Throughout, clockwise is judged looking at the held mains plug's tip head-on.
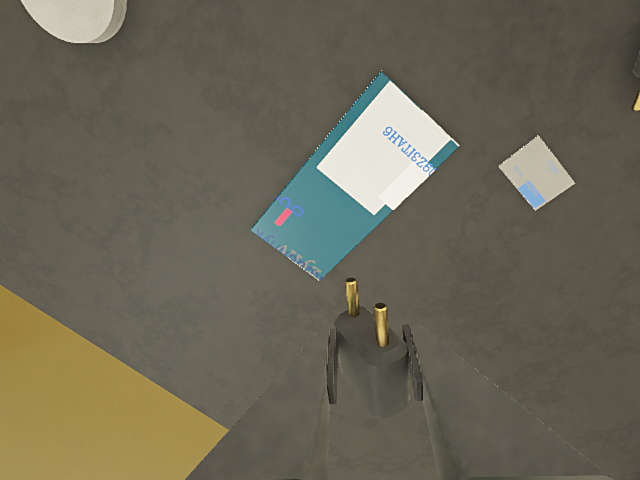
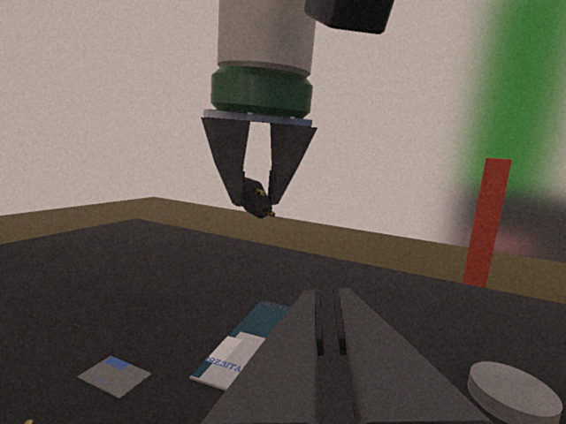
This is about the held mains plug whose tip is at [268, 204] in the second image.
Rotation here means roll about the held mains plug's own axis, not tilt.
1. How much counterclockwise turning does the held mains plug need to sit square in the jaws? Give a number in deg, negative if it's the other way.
-29
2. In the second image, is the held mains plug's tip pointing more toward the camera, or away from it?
toward
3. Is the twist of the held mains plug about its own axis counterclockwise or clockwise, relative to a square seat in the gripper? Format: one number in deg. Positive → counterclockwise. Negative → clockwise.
29
